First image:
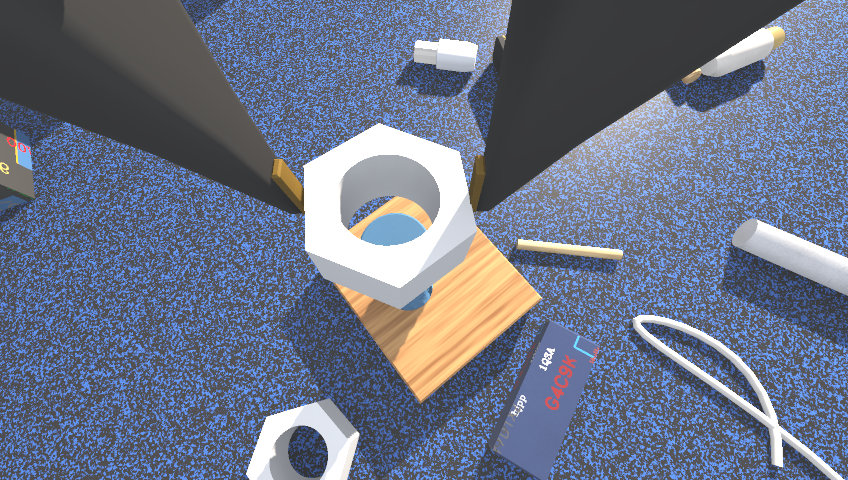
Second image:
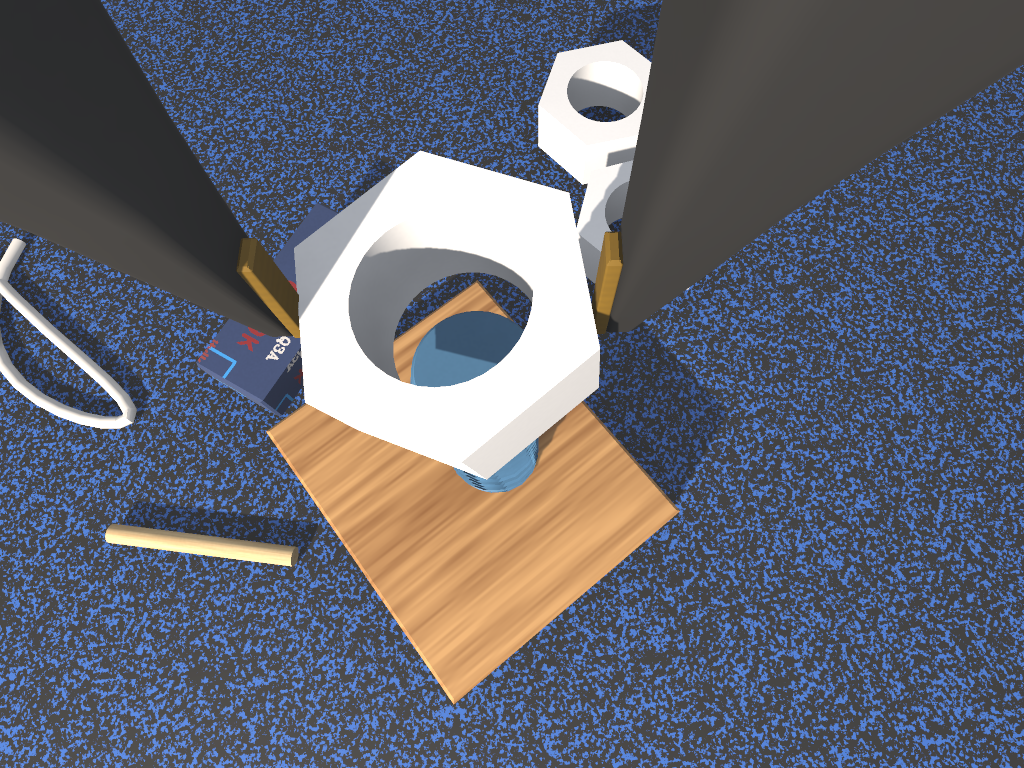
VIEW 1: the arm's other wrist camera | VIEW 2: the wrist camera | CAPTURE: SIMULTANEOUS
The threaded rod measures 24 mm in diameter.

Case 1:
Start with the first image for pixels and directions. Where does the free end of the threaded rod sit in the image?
[394, 245]
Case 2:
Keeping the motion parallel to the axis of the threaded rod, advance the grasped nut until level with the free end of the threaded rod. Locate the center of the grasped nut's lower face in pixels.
[395, 245]
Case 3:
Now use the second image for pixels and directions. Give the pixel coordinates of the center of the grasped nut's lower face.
[467, 343]
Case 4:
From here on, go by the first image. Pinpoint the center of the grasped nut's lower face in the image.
[390, 233]
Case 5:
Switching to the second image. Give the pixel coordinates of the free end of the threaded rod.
[474, 368]
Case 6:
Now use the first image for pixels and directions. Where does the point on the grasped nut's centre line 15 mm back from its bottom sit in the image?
[389, 208]
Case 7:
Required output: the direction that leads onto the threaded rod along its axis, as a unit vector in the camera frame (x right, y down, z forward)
[0.03, 0.32, 0.95]
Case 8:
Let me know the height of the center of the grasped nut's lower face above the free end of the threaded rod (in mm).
11
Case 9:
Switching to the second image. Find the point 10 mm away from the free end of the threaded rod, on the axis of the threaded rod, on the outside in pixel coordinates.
[469, 346]
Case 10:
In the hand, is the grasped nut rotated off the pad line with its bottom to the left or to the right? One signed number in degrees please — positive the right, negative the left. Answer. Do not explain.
5
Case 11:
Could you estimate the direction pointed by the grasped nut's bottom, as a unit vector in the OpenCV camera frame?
[0.12, 0.25, 0.96]
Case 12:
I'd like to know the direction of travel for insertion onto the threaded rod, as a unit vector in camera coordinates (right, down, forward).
[0.03, 0.32, 0.95]
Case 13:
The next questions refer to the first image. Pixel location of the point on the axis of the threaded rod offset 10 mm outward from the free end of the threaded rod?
[390, 235]
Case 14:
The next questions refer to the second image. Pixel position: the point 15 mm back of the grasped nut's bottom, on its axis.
[448, 310]
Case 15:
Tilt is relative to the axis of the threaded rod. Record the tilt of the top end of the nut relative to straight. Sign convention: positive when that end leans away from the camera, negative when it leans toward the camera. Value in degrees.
-3°
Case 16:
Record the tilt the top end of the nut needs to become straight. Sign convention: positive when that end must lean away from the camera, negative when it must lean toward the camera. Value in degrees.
3°
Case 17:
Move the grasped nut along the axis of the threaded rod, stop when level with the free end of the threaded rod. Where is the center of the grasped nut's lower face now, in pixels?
[473, 368]
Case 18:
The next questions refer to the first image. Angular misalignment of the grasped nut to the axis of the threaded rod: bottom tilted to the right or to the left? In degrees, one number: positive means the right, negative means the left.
-6
